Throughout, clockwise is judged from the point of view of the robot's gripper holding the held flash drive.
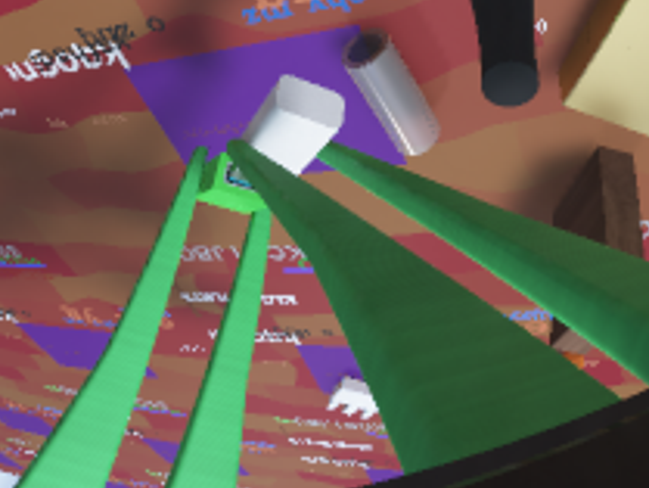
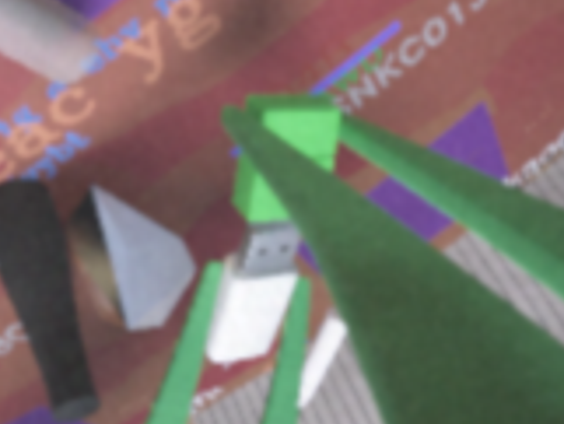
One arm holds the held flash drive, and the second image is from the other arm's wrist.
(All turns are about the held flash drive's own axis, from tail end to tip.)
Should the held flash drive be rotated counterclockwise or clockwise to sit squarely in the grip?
Counterclockwise
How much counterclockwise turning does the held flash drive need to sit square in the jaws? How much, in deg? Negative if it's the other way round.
24
